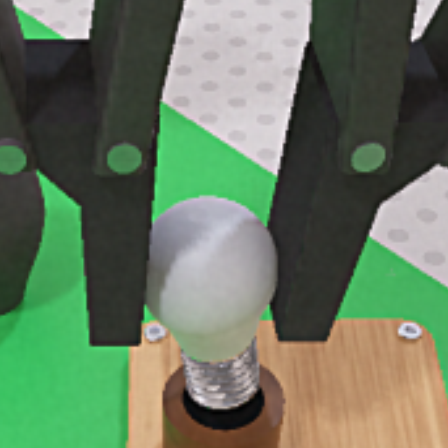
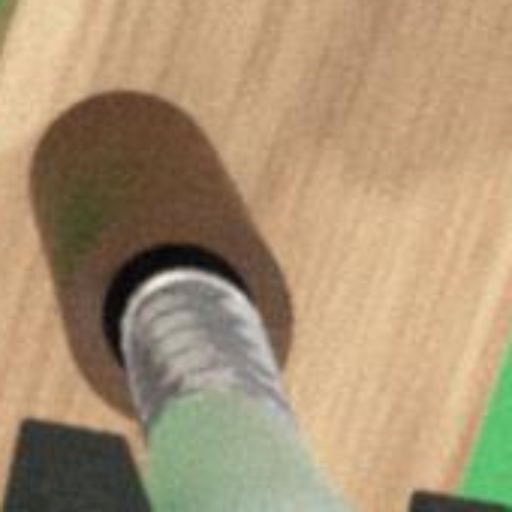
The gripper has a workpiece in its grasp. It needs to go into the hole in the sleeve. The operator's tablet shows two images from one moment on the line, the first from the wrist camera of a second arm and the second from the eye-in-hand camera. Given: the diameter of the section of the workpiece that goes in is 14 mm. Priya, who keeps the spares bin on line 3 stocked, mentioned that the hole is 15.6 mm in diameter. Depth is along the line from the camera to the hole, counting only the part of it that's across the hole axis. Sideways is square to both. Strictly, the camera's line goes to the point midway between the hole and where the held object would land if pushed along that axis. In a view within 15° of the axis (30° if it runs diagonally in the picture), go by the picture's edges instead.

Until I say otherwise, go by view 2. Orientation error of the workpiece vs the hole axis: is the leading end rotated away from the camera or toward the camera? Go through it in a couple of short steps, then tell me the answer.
Leading end at (194, 337)
10 mm back along its center line: (220, 435)
If it were straight, that would be at (237, 441)
The difference has a component of 10.3 px toward the camera
At about 11.5 px/mm, that's 10.3 / 11.5 = 0.9 mm
Its back end leans asin(0.9 / 10) = 5° that way, so its leading end points away from the camera
Final answer: Away
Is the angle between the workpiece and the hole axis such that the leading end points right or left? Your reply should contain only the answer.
Right
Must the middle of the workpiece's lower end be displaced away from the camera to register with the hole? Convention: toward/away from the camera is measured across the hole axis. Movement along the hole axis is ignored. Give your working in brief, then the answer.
View 2: leading end at (194, 337), hole at (178, 318)
View 1: leading end at (223, 382), hole at (223, 398)
Let g be the gap along the axis, d the offset away from view 2's camera, and s the offset to the right in view 2
s ≈ 0.7 mm
In view 2 it looks 1.6 mm out along the axis: 0.69 g + 0.72 d = 1.6
In view 1 it looks 3.0 mm out along the axis: 0.65 g - 0.53 d + 0.55 s = 3.0
Solving: g = 3.3 mm, d = -0.9 mm
Final answer: Yes
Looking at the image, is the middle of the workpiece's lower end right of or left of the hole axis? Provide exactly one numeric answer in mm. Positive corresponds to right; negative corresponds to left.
+0.7
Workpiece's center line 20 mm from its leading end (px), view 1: (212, 307)
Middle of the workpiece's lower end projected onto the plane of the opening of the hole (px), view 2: (182, 307)
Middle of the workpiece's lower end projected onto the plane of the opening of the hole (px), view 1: (223, 394)
